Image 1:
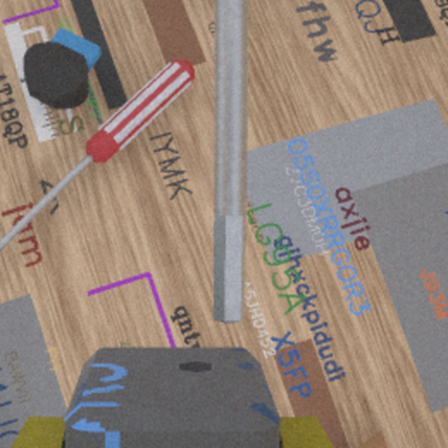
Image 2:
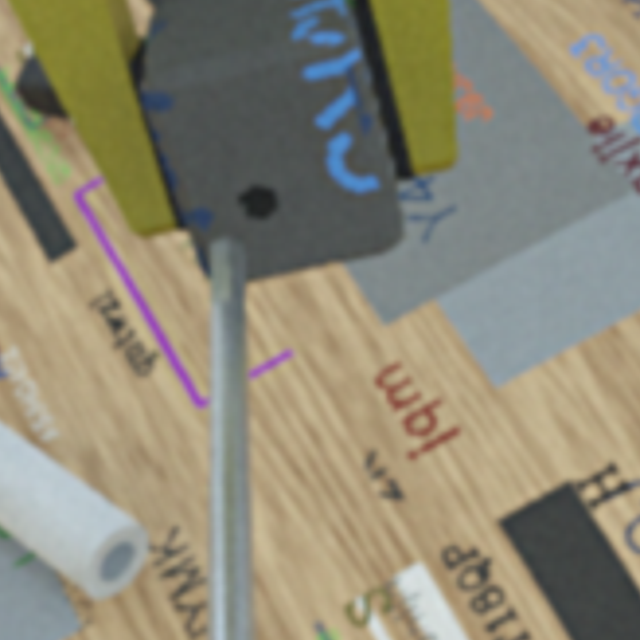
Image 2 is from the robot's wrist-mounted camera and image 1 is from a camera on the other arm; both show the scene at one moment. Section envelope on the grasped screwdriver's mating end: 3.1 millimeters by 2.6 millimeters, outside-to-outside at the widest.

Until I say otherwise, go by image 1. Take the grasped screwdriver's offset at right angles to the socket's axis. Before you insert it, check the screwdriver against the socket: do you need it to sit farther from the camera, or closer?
Closer

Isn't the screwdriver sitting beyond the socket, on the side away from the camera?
Yes

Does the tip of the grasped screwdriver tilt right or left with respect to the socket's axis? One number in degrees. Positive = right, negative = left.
0

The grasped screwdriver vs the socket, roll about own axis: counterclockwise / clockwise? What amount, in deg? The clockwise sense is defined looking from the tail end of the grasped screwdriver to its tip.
Clockwise, 20°

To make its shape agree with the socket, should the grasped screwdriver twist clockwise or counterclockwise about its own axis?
Counterclockwise
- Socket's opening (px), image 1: [196, 366]
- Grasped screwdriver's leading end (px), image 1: [228, 319]
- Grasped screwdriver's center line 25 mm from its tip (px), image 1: [231, 50]
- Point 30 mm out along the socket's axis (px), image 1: [197, 38]
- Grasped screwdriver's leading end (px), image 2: [227, 251]
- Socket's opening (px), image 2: [258, 202]
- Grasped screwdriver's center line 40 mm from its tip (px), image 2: [231, 566]
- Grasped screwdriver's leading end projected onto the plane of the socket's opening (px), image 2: [227, 226]
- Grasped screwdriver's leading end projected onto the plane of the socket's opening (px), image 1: [228, 362]

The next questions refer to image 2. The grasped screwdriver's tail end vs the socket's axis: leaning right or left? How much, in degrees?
0°
